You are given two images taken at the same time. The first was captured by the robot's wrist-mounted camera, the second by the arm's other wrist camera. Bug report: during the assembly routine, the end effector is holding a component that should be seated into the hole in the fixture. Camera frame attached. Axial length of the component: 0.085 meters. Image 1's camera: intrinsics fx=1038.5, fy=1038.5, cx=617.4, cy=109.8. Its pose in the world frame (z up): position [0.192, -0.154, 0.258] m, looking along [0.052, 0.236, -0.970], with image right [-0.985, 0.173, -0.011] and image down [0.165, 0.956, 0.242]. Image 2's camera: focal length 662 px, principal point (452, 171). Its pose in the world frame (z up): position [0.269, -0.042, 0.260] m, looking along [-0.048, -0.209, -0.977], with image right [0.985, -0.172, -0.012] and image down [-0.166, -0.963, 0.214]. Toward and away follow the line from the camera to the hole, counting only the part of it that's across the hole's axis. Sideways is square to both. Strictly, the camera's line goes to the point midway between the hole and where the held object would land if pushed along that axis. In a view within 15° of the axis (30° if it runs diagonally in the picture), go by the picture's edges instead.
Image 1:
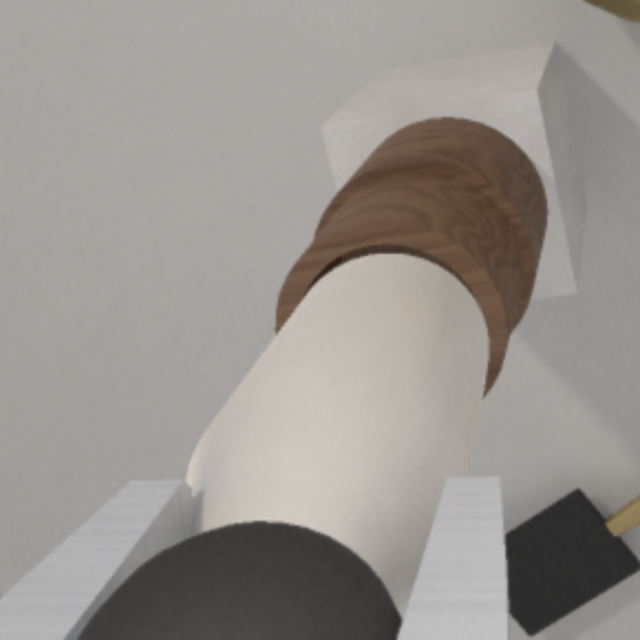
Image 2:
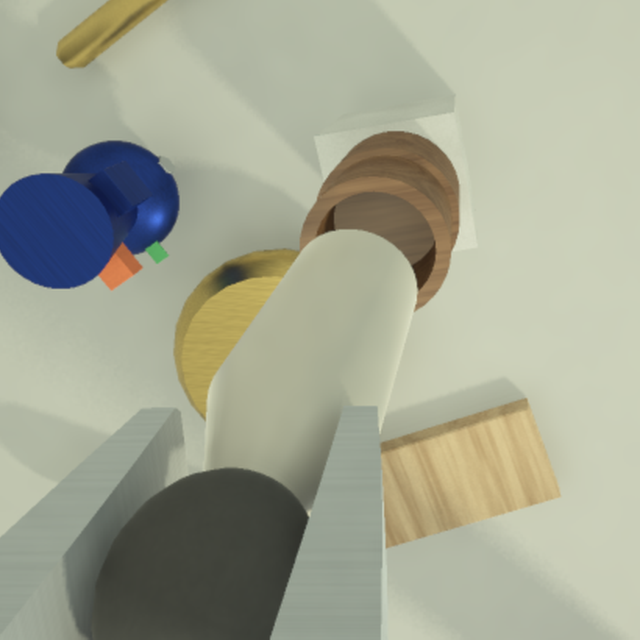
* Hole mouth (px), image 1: (391, 331)
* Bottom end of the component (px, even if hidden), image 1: (390, 347)
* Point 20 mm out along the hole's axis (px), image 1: (358, 397)
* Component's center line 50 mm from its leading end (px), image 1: (310, 539)
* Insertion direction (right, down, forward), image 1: [0.01, -0.24, 0.97]
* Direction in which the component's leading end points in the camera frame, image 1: [-0.06, -0.14, 0.99]
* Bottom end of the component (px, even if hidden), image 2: (354, 286)
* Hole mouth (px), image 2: (375, 250)
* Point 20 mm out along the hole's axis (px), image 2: (363, 282)
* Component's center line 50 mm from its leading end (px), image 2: (278, 448)
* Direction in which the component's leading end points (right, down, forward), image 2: [0.09, -0.32, 0.94]
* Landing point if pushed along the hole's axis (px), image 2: (363, 265)
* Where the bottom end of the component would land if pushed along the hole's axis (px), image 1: (409, 308)
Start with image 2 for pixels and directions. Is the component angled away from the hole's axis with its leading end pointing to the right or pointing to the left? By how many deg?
Right, 2°
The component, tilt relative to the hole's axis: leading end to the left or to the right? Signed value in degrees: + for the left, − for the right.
-2
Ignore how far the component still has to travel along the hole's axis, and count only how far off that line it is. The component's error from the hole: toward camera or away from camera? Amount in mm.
Away from camera, 5 mm.
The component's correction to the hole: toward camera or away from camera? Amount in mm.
Toward camera, 5 mm.
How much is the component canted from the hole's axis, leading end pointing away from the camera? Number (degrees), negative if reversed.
-7
